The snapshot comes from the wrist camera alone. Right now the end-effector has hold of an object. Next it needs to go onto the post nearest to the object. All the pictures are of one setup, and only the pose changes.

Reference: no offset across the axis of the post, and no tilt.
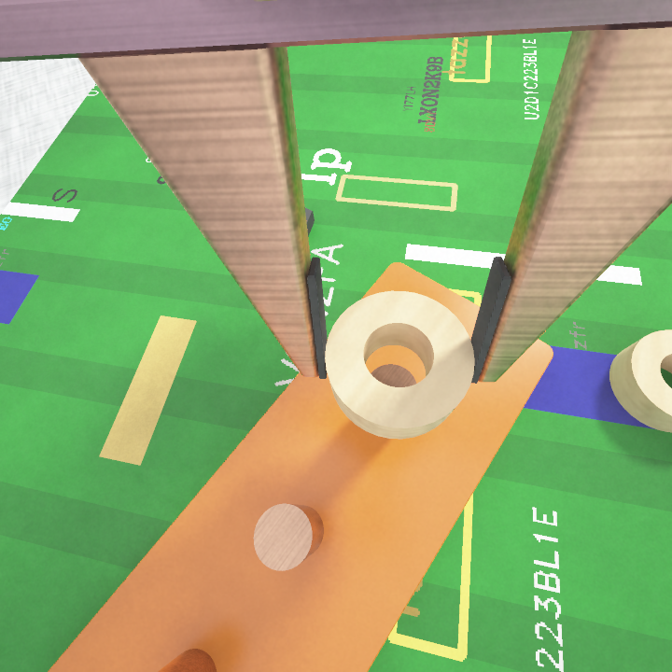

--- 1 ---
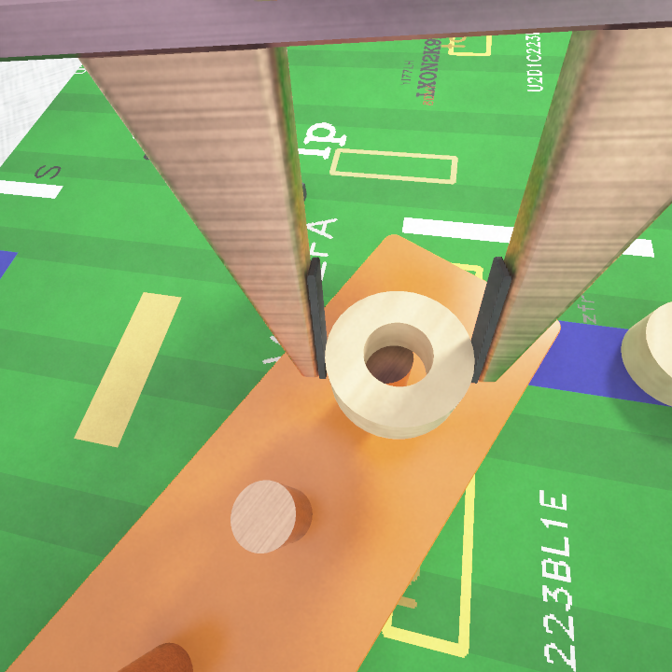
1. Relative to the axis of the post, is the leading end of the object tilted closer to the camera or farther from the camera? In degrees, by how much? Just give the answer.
1° closer

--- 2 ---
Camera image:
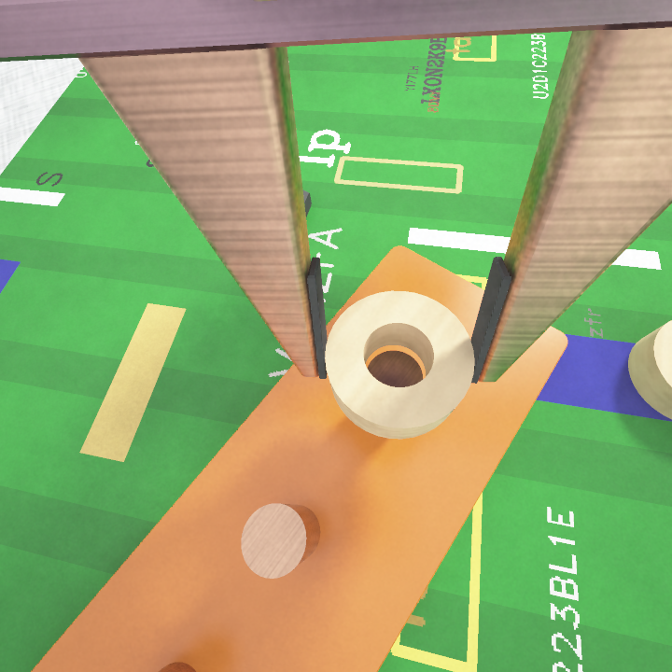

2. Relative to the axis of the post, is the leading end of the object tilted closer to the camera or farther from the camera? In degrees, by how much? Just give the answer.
0°
